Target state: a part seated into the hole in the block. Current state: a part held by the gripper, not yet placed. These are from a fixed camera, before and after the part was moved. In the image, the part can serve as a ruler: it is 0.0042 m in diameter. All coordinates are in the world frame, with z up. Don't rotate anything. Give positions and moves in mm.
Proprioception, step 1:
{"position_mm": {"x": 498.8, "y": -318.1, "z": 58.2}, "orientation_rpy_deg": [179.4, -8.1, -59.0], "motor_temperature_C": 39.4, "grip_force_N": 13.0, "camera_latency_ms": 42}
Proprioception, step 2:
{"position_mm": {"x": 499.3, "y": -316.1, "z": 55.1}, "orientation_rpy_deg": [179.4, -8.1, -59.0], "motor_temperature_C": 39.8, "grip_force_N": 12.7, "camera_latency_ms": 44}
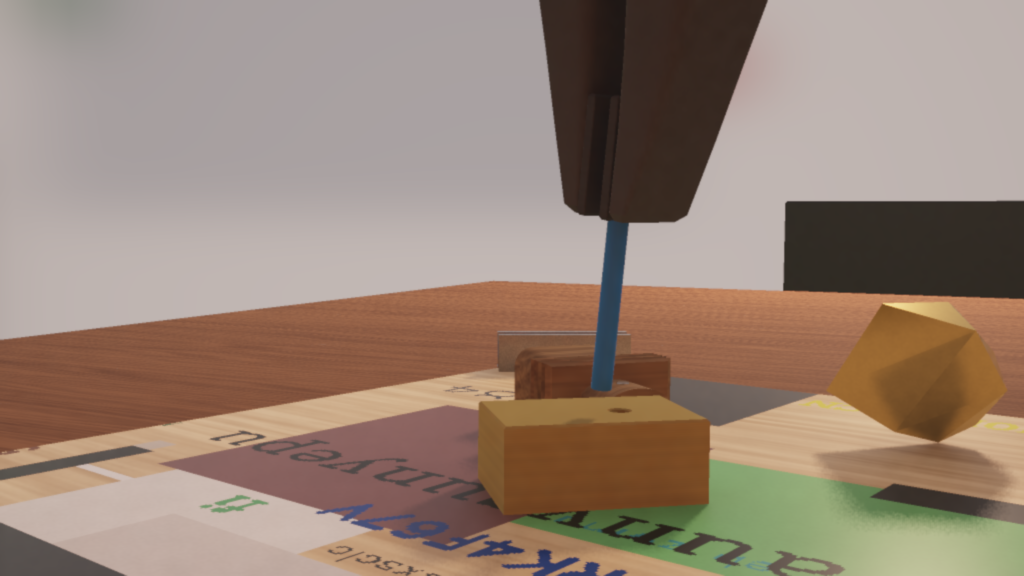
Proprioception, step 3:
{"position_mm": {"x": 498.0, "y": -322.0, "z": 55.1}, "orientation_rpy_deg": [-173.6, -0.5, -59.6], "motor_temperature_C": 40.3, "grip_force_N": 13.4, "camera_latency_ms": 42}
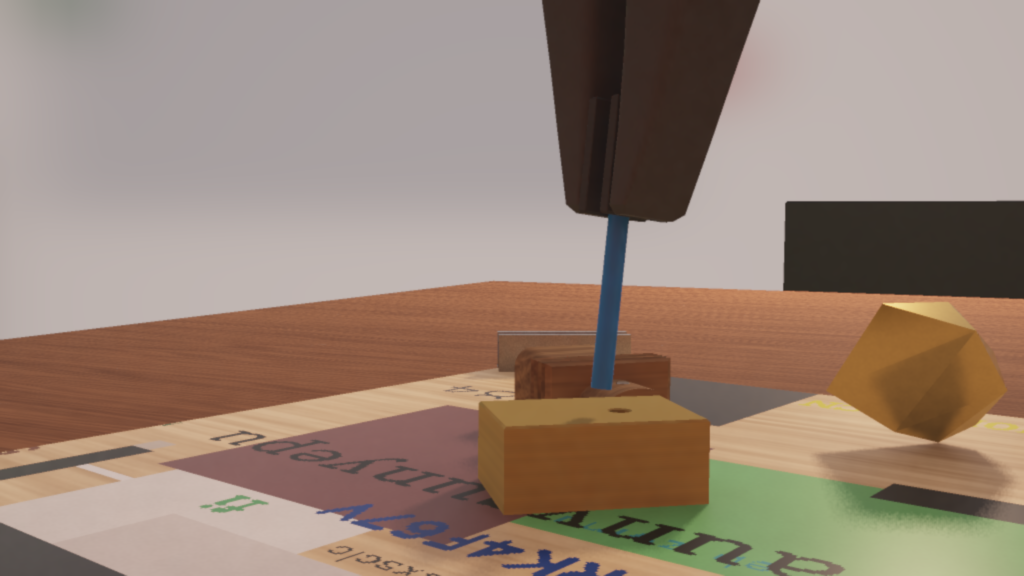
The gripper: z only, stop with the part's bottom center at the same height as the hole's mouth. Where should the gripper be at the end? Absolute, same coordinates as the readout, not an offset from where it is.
{"x": 498.0, "y": -322.0, "z": 50.3}

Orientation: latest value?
[-173.6, -0.5, -59.6]
